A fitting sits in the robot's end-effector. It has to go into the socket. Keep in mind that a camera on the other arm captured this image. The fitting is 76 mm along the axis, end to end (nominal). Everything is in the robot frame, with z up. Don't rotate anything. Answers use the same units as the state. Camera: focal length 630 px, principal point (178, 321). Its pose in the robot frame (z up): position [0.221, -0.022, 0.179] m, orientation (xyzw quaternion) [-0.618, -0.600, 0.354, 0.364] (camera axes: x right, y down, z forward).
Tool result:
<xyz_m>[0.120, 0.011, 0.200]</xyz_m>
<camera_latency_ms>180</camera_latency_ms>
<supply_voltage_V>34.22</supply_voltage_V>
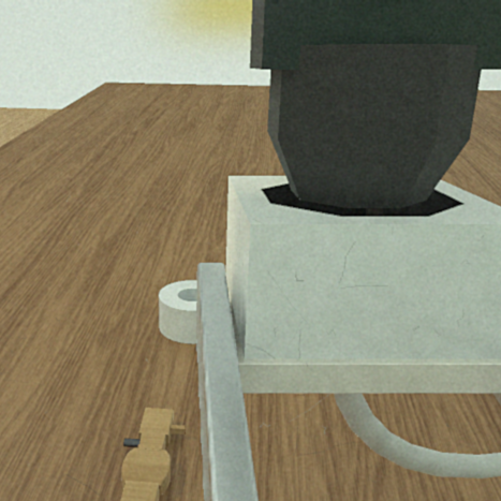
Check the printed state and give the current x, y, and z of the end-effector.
[0.120, 0.011, 0.200]

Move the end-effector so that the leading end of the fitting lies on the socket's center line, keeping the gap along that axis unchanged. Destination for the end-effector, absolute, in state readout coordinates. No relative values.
[0.120, 0.011, 0.200]

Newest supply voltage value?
34.22 V
